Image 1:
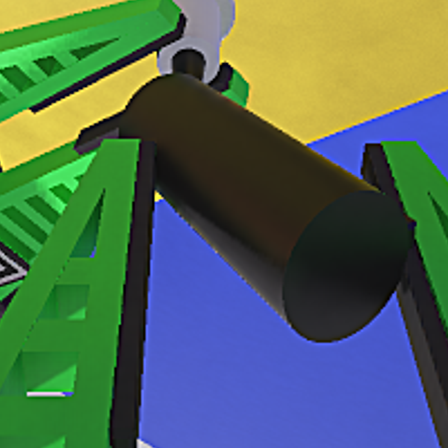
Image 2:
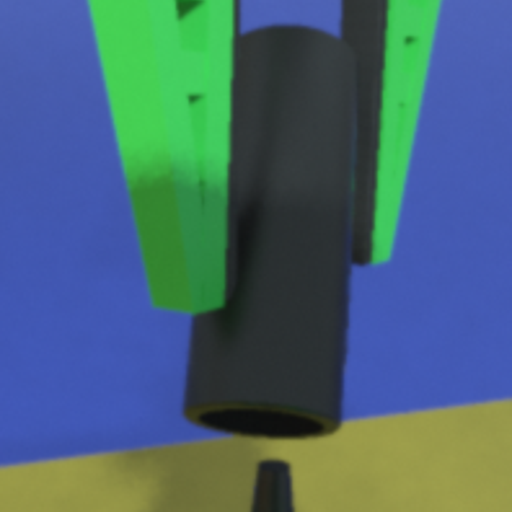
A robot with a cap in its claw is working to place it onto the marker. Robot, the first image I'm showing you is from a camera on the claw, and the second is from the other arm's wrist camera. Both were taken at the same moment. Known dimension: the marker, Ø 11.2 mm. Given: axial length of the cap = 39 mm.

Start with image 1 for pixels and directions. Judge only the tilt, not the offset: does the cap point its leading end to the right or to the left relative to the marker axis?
left
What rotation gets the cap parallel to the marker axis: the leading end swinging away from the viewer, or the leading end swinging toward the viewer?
toward
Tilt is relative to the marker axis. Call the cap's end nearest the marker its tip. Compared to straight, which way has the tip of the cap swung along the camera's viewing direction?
Away from the camera
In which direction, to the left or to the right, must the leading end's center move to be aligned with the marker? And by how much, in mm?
right, 2.7 mm
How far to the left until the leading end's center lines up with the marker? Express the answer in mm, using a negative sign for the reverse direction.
-2.7
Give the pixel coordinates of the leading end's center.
(167, 124)
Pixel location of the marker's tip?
(187, 101)
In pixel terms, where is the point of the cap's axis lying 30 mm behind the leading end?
(293, 223)
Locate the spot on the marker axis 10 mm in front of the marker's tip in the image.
(187, 146)
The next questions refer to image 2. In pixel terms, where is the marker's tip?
(274, 465)
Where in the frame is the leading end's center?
(260, 423)
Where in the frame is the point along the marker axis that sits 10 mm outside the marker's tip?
(277, 369)
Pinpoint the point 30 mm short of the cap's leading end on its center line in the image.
(281, 144)
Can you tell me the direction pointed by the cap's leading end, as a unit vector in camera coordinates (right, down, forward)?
[-0.10, 0.96, -0.26]
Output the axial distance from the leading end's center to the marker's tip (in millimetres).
5.3 mm
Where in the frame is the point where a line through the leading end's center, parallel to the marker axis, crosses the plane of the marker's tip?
(259, 474)
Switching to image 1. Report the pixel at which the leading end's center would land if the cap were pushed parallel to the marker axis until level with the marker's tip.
(169, 101)
